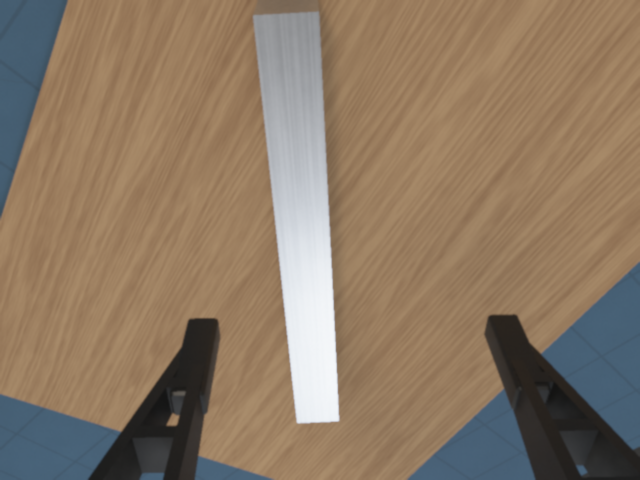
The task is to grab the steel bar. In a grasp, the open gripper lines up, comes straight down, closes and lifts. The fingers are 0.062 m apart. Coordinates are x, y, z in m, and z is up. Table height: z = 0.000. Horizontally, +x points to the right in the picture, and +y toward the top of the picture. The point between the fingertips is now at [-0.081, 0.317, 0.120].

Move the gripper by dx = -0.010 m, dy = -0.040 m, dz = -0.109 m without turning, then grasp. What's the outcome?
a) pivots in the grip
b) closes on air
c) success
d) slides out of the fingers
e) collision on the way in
c
